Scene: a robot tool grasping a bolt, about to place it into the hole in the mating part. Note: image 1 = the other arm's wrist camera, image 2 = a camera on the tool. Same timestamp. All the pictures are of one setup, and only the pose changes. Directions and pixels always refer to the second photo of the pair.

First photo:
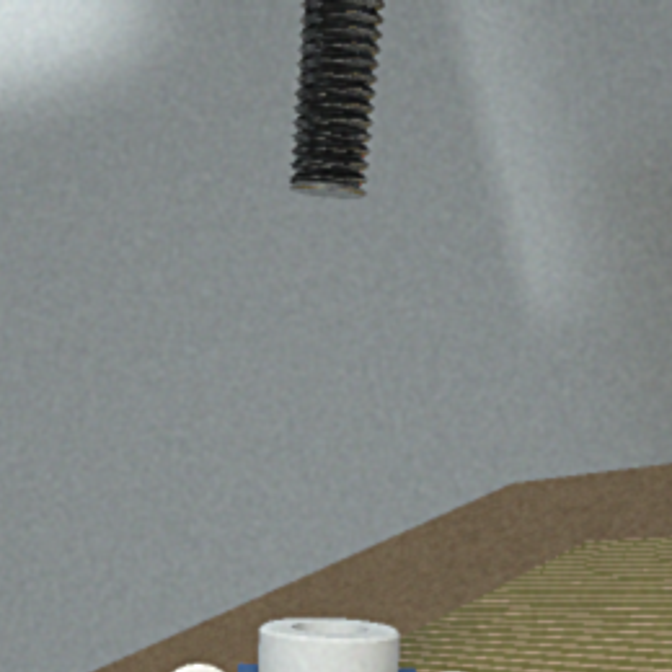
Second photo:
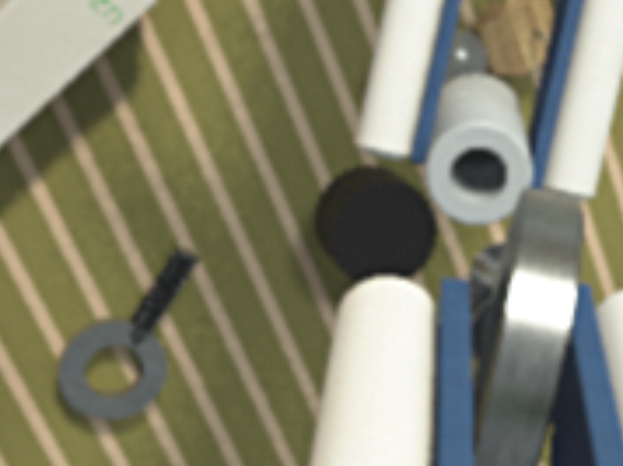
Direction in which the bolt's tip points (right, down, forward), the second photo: [-0.05, -0.14, 0.99]

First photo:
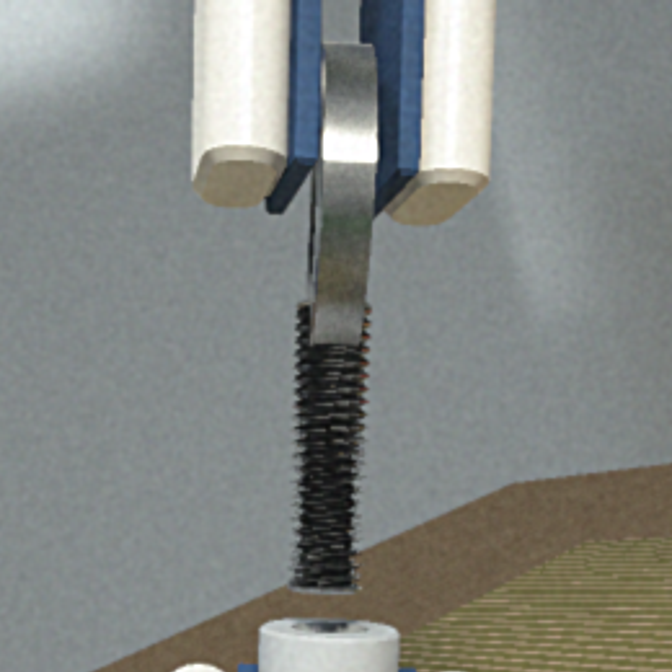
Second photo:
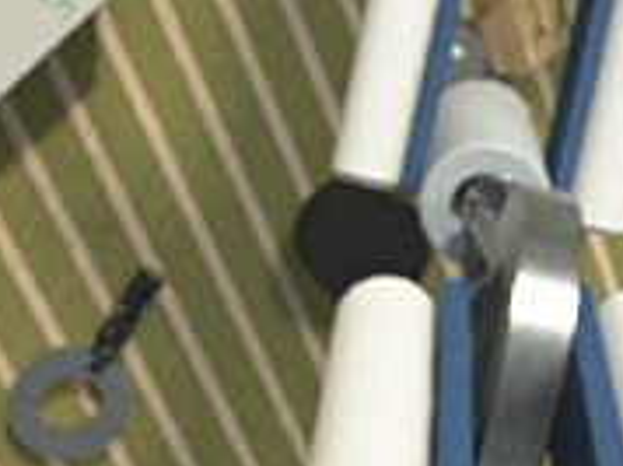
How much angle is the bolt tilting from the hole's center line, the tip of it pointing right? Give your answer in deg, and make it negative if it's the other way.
0
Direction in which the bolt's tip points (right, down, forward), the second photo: [-0.06, -0.33, 0.94]

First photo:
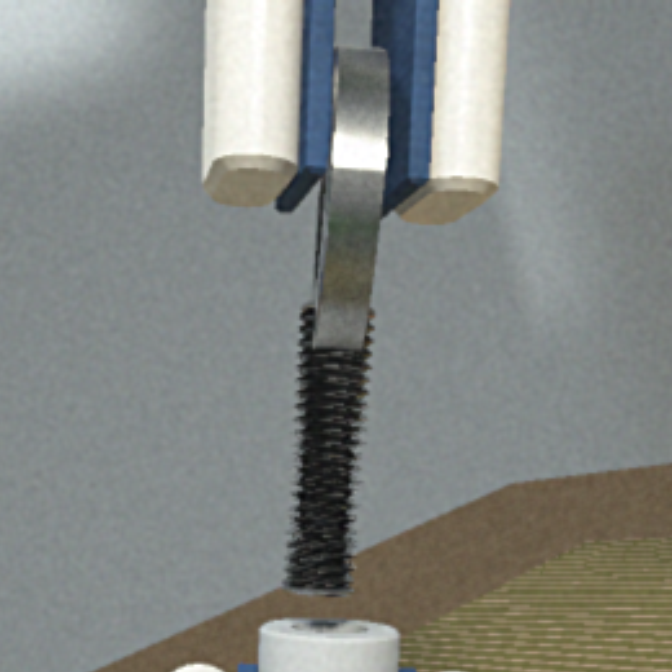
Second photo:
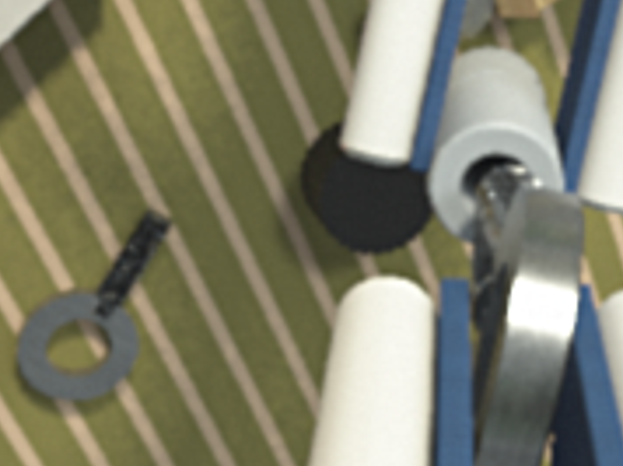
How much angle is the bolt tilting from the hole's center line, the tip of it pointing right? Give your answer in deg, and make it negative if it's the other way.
2
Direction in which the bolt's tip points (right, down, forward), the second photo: [-0.02, -0.36, 0.93]

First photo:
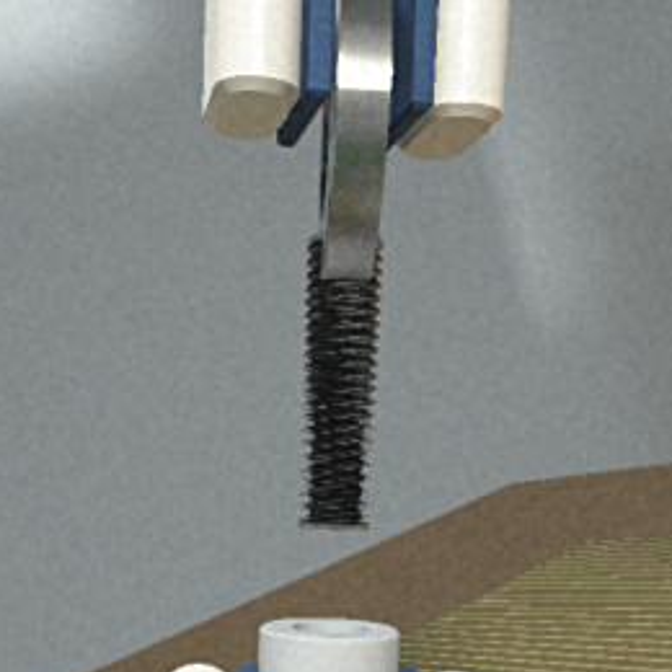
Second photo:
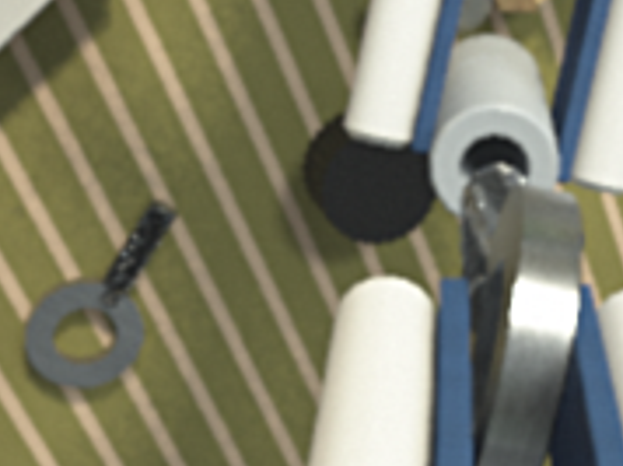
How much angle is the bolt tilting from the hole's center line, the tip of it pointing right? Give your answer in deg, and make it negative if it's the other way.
0
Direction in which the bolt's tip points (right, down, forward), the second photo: [-0.06, -0.36, 0.93]
